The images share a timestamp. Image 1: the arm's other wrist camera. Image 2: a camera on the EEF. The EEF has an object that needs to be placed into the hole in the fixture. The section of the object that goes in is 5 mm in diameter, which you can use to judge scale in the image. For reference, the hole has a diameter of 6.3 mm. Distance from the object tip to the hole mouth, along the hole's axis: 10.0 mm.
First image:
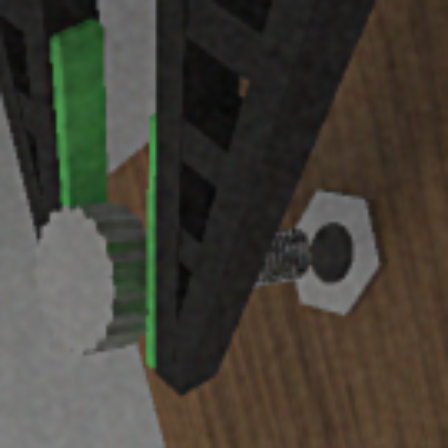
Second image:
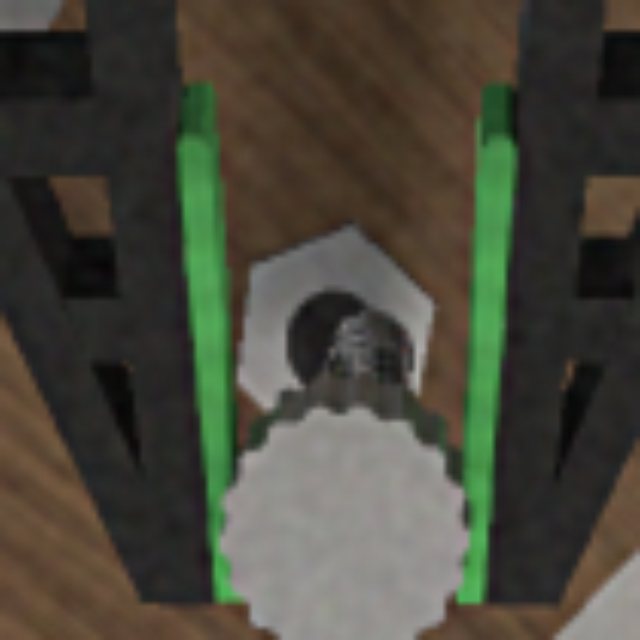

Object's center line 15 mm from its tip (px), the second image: (359, 441)
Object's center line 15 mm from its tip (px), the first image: (188, 268)
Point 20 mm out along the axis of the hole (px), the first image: (203, 270)
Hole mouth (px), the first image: (331, 253)
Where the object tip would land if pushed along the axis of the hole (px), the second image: (376, 306)
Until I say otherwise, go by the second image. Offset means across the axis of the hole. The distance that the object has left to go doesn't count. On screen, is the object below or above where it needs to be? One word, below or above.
above
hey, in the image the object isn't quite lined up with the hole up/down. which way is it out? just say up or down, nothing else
up
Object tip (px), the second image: (372, 353)
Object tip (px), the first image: (295, 254)
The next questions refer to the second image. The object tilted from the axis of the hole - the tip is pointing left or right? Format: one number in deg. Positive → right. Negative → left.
+1
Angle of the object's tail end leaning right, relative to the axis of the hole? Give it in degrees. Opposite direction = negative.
-1
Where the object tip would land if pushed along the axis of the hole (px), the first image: (356, 247)
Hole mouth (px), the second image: (334, 345)
